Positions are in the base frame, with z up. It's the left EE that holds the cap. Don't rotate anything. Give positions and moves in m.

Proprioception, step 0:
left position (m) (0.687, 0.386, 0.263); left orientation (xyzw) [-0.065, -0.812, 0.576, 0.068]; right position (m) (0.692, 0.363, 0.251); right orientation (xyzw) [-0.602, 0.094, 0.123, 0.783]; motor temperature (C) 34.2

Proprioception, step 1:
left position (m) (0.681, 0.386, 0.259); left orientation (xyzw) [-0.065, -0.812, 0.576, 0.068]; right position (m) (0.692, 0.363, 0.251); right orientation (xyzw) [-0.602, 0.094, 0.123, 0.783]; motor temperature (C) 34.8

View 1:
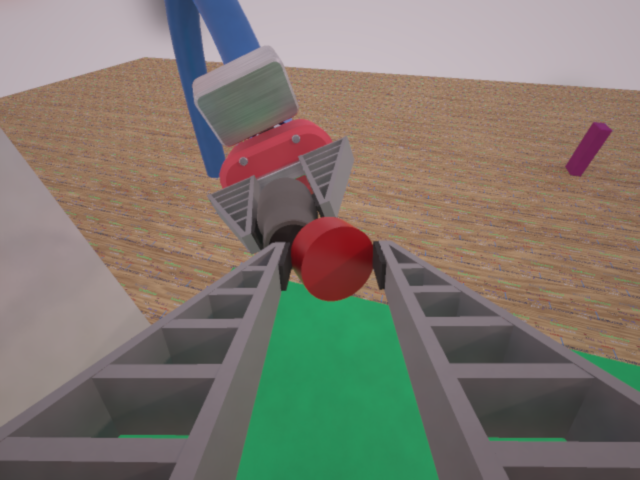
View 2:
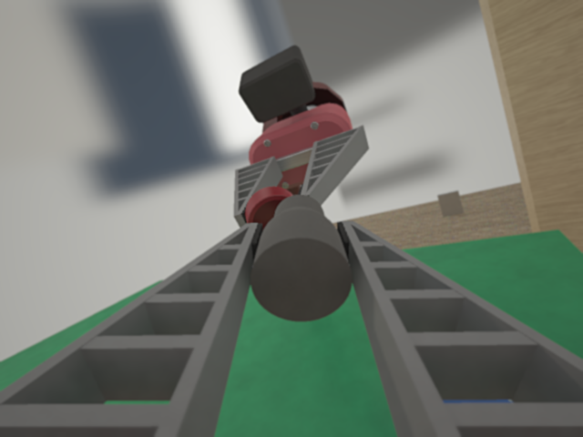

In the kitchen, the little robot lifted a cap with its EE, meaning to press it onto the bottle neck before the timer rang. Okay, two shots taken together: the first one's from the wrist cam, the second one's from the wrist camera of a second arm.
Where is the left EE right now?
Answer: (0.681, 0.386, 0.259)
